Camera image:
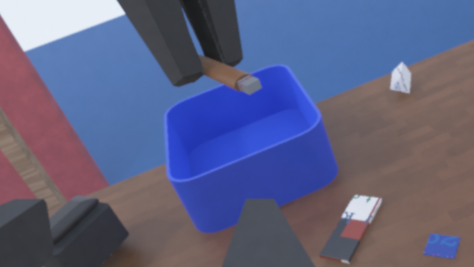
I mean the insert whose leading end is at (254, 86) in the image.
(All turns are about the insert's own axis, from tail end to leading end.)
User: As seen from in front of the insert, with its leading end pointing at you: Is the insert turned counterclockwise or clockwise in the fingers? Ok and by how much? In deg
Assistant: 10° counterclockwise
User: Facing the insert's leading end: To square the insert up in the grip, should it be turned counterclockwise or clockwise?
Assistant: clockwise
